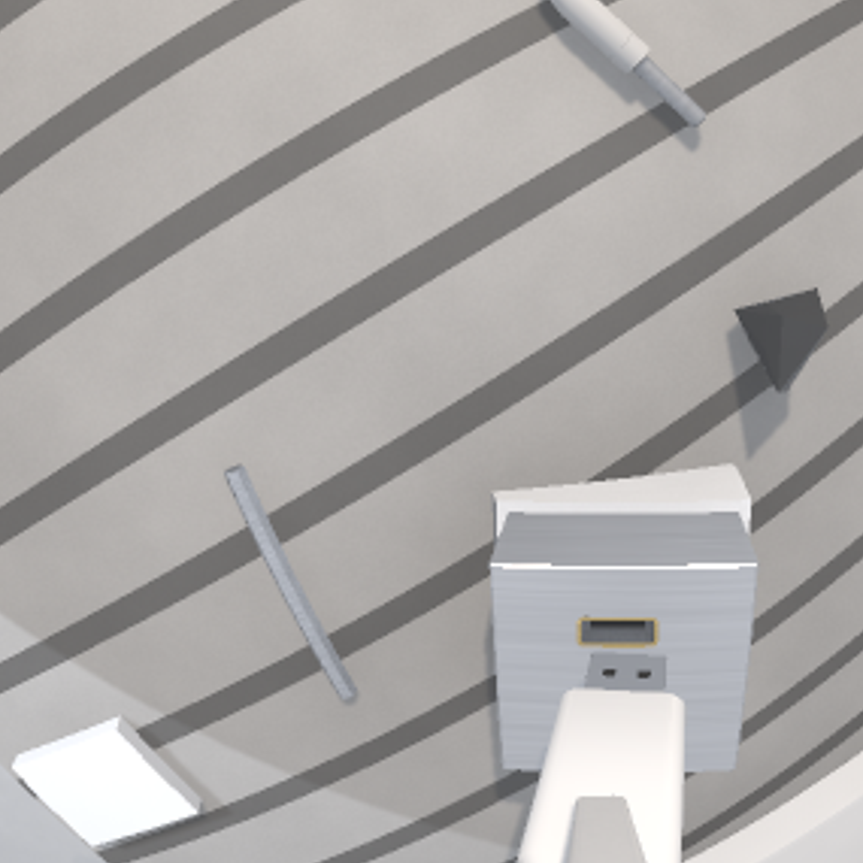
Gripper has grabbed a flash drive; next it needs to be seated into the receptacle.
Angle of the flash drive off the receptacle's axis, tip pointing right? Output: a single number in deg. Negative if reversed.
5

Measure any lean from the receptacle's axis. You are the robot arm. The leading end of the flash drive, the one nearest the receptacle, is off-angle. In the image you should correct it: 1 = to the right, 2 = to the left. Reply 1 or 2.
2

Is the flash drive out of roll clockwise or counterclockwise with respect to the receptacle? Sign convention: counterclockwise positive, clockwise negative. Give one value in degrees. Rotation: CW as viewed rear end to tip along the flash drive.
-1
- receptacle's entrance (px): (617, 632)
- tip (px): (628, 663)
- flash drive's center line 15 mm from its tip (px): (620, 722)
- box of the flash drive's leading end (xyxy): [591, 650, 667, 675]
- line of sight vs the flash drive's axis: 37°
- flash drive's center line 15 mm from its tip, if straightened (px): (629, 720)
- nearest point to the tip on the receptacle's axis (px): (617, 665)
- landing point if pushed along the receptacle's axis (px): (628, 630)
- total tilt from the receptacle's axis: 5°
